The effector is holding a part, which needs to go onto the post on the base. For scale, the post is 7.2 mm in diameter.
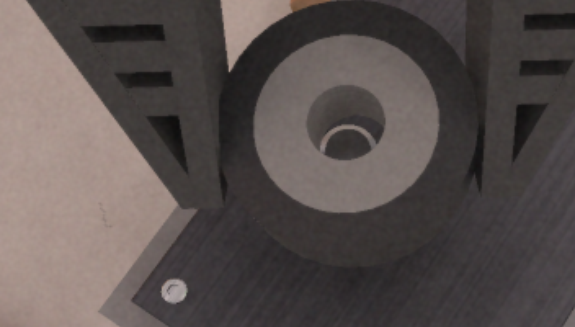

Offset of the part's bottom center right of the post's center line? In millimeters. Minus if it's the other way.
0.9
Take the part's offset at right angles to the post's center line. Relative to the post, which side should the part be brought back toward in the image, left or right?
Left
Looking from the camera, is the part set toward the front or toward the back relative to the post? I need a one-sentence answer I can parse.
It is set toward the front.
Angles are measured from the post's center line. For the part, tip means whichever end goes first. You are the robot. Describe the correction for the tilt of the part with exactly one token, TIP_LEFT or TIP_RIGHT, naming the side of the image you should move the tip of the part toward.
TIP_LEFT
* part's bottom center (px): (355, 149)
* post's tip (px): (348, 150)
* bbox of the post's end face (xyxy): [325, 128, 371, 172]
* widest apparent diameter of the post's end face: 46 px
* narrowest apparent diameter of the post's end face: 43 px
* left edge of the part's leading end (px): (236, 157)
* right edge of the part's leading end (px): (476, 141)
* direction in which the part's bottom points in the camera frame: [0.06, 0.19, 0.98]
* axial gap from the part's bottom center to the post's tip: 3.0 mm
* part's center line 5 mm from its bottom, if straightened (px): (355, 135)
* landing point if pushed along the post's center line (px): (356, 157)
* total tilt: 6°
